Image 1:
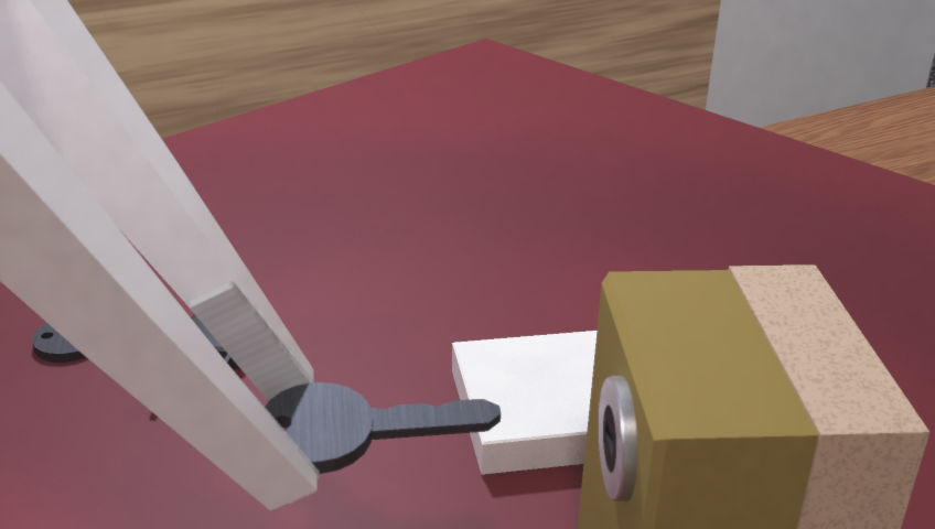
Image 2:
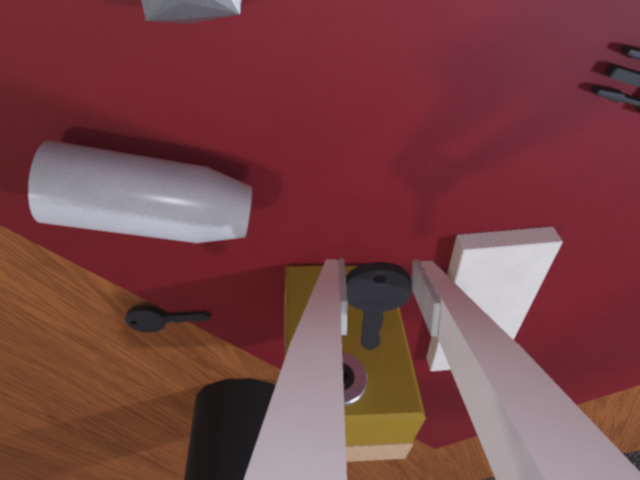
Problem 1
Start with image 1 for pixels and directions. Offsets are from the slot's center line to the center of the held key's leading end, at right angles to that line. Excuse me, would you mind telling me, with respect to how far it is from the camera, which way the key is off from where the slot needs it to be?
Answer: Too far from the camera
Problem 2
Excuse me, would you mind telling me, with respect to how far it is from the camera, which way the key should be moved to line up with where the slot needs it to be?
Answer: Nearer the camera
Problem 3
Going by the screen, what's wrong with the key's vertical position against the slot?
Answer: It's high
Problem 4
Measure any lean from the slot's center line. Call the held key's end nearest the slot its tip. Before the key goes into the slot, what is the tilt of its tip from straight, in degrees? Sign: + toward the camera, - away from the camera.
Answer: -3°
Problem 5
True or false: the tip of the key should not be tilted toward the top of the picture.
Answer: True
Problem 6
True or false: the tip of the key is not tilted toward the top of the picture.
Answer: False
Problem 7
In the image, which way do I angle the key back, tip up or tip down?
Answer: Tip down
